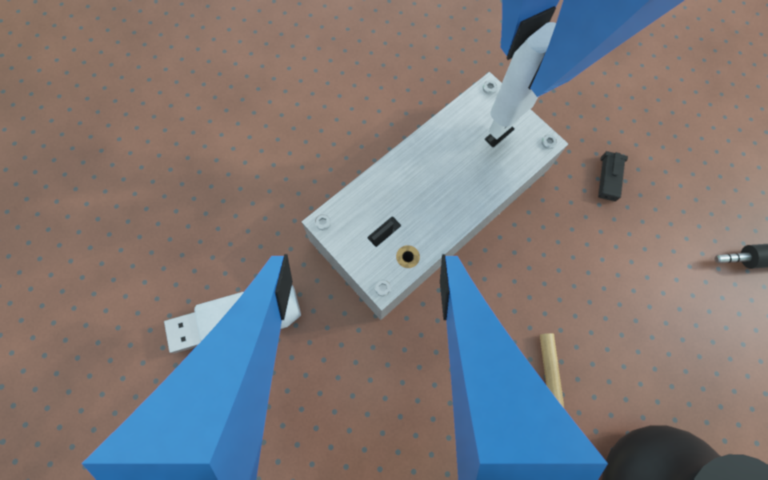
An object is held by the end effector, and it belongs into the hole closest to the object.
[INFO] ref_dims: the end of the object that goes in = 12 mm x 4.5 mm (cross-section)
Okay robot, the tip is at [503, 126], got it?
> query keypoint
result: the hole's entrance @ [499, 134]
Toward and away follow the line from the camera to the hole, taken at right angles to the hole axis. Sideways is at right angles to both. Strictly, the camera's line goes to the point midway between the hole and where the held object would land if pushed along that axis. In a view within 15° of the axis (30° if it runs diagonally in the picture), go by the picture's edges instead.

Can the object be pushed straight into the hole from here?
Yes. It's lined up and straight, so push it straight in.

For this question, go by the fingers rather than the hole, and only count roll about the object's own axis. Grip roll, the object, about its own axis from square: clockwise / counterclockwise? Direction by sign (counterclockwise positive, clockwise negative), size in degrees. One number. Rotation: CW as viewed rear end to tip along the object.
13

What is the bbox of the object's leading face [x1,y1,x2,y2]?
[487, 113, 518, 139]

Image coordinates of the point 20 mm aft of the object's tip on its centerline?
[518, 95]

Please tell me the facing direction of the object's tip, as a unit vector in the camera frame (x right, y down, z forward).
[-0.04, 0.30, 0.95]

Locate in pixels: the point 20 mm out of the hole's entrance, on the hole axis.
[513, 105]

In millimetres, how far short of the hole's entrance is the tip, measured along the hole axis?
5.9 mm

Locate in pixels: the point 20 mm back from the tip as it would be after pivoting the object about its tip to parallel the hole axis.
[517, 95]

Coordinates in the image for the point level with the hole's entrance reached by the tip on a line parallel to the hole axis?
[499, 134]
